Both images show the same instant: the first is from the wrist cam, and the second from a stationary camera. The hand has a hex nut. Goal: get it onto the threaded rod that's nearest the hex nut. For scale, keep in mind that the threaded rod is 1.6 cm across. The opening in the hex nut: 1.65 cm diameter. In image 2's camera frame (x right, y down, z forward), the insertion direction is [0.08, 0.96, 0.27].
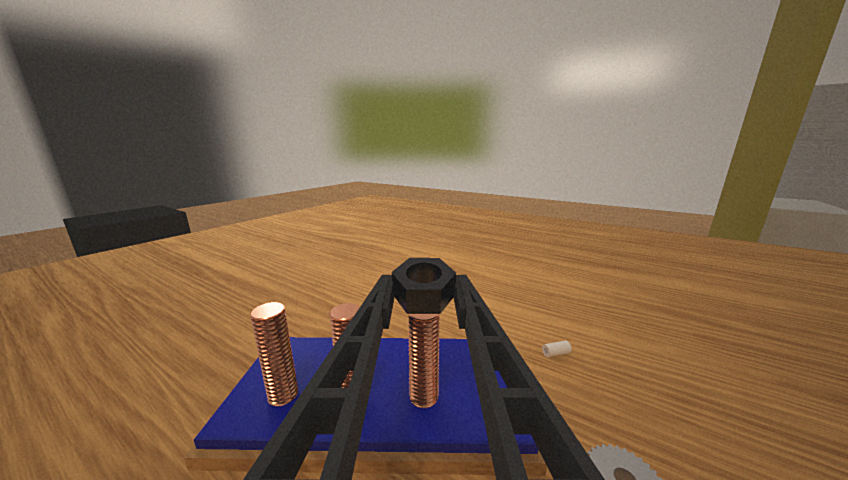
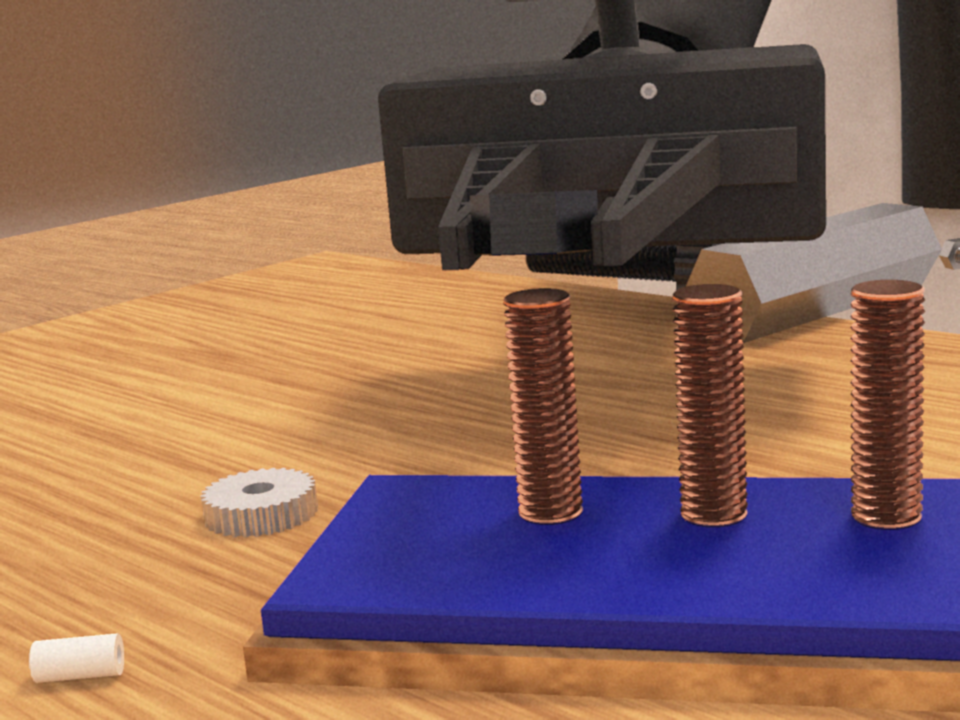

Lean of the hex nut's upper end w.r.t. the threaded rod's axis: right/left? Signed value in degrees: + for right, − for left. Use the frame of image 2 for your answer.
2
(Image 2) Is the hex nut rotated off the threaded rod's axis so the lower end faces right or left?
left
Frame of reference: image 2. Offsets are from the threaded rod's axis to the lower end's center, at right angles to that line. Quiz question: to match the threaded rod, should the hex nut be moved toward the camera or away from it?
Toward it
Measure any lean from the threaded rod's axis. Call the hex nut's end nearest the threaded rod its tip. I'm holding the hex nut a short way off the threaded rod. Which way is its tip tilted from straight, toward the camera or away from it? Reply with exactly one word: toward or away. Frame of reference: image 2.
toward
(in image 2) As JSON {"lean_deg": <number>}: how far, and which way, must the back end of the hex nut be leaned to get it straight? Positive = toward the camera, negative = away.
{"lean_deg": 9}
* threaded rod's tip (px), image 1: (423, 311)
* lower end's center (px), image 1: (423, 296)
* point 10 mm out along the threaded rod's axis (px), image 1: (423, 293)
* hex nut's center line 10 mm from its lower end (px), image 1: (423, 278)
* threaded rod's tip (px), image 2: (536, 295)
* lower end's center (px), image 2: (535, 252)
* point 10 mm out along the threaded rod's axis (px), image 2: (533, 252)
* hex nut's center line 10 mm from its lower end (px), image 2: (533, 208)
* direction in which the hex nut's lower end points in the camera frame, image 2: [0.04, 0.99, 0.11]
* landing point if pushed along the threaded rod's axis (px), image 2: (537, 293)
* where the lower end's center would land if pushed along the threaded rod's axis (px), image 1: (423, 313)
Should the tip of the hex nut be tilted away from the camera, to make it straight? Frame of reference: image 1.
No
